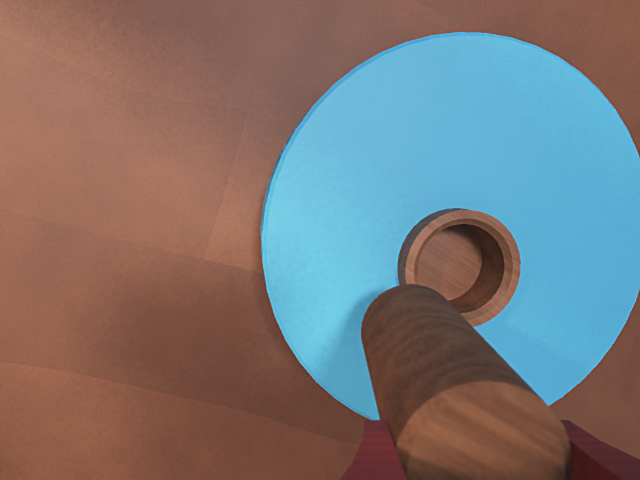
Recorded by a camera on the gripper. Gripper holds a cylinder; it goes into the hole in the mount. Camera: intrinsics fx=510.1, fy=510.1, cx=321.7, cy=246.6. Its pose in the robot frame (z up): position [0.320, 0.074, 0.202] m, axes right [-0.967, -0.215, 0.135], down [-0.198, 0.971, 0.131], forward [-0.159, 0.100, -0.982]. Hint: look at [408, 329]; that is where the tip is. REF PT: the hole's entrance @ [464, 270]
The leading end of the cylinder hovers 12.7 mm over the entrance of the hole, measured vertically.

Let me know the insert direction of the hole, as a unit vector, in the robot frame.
[0.00, 0.00, -1.00]
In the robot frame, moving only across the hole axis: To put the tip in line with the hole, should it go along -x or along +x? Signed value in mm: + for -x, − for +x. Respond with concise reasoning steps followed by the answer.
Move right ≈ 22.7 mm, along [-0.98, -0.22, 0.00]
Move down in the image ≈ -15.8 mm, along [-0.22, 0.98, 0.00]
x: 22.7 × -0.98 + -15.8 × -0.22 = -18.8 mm
Final answer: 18.8
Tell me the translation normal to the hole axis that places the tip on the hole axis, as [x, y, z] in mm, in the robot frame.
[-18.7, -20.3, 0.0]
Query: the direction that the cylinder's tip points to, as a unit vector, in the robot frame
[-0.13, -0.05, -0.99]
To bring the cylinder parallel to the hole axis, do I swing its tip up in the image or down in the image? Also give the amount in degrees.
down, 1 deg
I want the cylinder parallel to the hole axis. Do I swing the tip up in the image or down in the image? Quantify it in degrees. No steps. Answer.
down, 1 deg
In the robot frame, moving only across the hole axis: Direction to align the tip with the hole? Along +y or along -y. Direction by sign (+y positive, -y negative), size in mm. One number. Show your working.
Move right ≈ 22.7 mm, along [-0.98, -0.22, 0.00]
Move down in the image ≈ -15.8 mm, along [-0.22, 0.98, 0.00]
y: 22.7 × -0.22 + -15.8 × 0.98 = -20.5 mm
Final answer: -20.5
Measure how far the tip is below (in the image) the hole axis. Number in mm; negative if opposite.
15.8
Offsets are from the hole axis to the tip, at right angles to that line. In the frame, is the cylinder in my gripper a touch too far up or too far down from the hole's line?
down
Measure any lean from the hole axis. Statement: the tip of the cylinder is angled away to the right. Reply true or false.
true
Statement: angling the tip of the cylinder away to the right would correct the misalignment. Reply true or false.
false
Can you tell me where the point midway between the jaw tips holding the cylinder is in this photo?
[464, 431]
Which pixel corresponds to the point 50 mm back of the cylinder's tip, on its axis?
[448, 403]
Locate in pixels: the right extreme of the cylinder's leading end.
[450, 329]
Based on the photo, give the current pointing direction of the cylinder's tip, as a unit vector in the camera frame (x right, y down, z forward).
[0.00, -0.15, 0.99]
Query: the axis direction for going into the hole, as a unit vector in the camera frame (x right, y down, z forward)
[-0.14, -0.13, 0.98]
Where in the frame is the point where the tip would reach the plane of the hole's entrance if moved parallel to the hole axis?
[397, 318]
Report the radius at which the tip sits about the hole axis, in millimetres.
27.7 mm
